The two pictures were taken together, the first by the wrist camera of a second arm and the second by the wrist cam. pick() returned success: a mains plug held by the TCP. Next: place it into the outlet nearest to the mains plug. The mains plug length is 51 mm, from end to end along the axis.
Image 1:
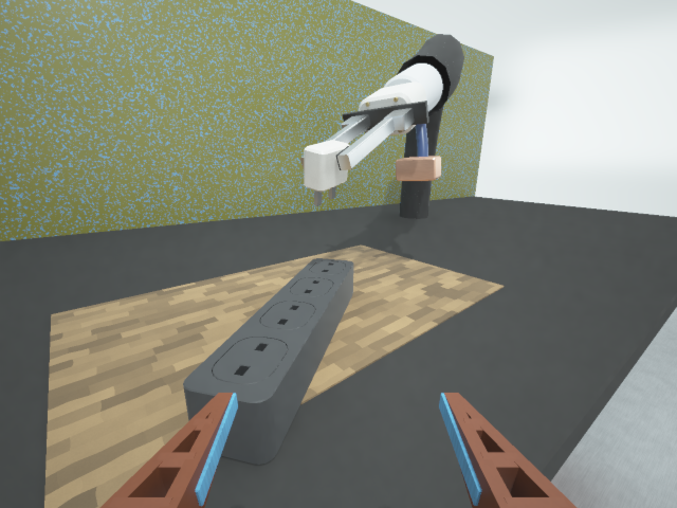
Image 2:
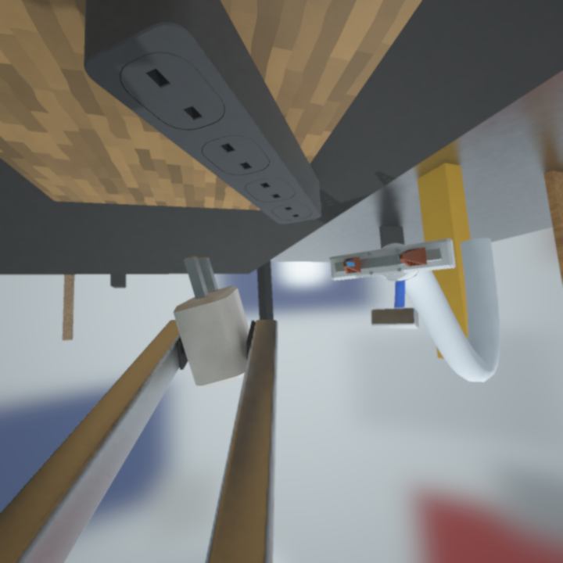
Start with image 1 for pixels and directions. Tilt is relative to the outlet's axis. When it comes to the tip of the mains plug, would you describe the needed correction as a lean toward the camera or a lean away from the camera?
Toward
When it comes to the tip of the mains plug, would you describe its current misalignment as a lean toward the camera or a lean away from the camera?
Away
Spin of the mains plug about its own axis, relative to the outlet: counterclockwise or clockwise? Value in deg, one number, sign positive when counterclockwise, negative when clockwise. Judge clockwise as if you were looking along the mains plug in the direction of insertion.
-21
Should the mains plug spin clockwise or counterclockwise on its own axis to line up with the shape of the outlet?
Counterclockwise
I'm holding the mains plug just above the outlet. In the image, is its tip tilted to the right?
No
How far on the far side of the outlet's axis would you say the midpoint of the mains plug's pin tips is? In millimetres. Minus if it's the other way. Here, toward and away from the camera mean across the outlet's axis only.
-12
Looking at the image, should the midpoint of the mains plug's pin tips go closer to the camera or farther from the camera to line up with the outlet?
Farther
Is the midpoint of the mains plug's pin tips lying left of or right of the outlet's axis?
Left
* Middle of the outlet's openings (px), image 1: (328, 267)
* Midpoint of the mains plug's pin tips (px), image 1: (325, 201)
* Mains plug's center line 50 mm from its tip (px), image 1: (328, 147)
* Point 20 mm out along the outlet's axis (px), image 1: (328, 248)
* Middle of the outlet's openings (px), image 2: (176, 97)
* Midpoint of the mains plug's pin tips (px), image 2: (197, 257)
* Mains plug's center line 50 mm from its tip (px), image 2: (228, 362)
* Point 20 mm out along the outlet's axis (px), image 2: (177, 140)
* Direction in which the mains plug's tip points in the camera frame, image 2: [-0.26, -0.96, -0.09]
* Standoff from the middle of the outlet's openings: 69 mm
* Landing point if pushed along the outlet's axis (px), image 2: (194, 114)
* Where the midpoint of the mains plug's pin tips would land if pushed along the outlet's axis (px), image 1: (325, 270)
